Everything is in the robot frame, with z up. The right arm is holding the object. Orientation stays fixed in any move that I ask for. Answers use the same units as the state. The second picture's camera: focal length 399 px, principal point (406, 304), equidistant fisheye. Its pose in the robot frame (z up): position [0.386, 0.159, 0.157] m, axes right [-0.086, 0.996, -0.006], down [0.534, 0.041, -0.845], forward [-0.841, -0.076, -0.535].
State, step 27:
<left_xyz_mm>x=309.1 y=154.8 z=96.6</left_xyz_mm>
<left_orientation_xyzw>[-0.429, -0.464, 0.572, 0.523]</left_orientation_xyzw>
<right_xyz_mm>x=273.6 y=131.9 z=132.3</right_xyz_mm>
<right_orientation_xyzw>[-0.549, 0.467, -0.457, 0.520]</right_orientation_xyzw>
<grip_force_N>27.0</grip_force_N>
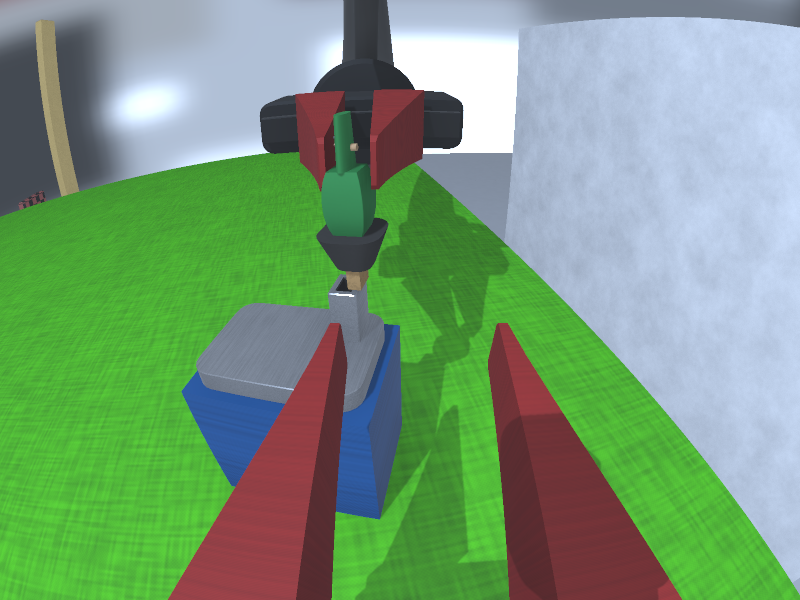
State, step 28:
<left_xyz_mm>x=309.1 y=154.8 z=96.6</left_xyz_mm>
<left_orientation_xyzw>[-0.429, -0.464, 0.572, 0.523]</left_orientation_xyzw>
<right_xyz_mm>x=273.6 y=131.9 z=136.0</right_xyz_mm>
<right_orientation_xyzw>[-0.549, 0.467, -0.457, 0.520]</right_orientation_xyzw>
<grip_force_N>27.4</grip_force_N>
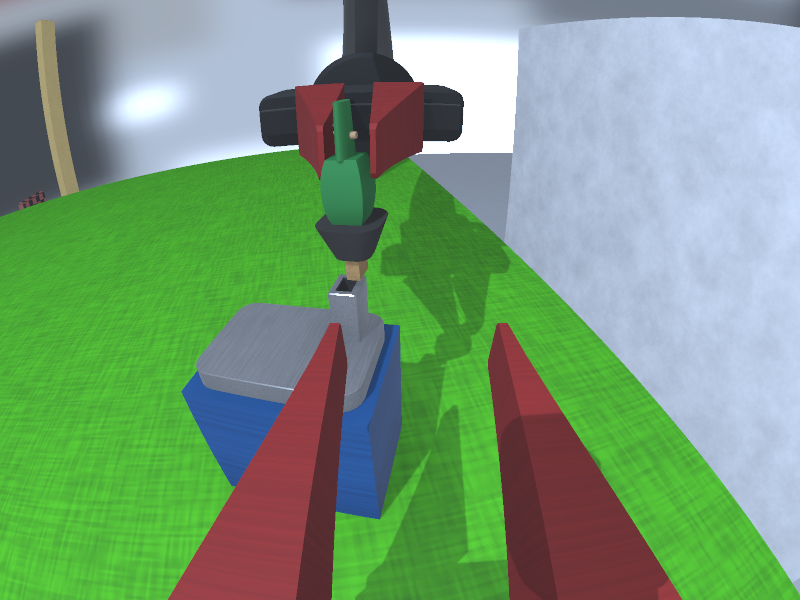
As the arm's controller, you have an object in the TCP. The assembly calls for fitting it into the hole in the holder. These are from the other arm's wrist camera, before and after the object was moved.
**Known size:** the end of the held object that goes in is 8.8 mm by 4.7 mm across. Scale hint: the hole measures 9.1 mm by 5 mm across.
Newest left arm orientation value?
[-0.429, -0.464, 0.572, 0.523]
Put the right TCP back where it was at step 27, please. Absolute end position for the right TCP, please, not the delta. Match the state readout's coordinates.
x=273.6 y=131.9 z=132.3
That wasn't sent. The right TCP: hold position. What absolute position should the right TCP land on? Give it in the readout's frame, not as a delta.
x=273.6 y=131.9 z=136.0
